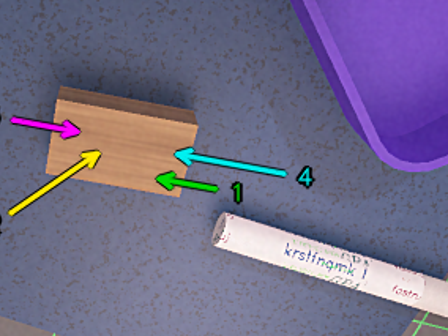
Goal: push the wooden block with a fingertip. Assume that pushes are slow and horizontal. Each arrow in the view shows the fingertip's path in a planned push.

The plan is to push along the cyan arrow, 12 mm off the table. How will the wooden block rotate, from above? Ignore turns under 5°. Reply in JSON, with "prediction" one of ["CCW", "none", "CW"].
{"prediction": "none"}

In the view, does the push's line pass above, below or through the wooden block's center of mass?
Through it

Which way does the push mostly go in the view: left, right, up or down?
left
